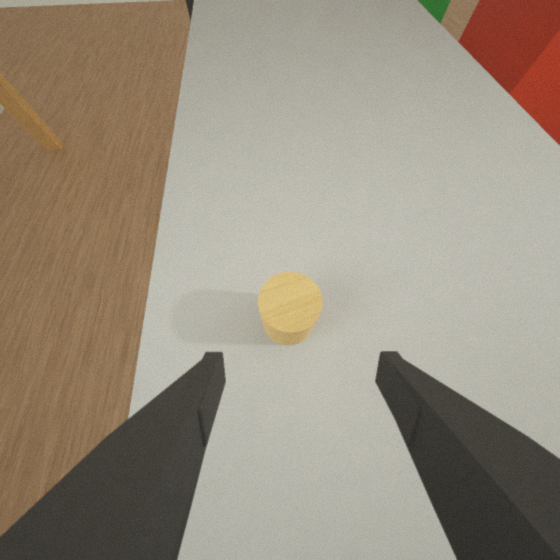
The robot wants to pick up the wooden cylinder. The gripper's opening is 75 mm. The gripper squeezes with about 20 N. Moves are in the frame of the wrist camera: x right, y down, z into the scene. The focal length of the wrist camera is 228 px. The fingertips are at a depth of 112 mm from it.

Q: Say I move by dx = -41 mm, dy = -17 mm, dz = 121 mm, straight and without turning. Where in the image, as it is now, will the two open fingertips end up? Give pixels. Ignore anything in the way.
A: [213, 305] and [286, 305]

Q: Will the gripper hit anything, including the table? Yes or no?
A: Yes

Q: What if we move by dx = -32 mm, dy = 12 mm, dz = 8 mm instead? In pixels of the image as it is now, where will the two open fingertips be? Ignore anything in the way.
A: [168, 384] and [309, 383]

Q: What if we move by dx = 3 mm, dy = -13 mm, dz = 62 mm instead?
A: [248, 319] and [346, 319]

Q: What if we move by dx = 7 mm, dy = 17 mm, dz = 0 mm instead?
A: [238, 400] and [390, 400]

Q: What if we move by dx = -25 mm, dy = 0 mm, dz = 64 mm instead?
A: [212, 335] and [309, 335]
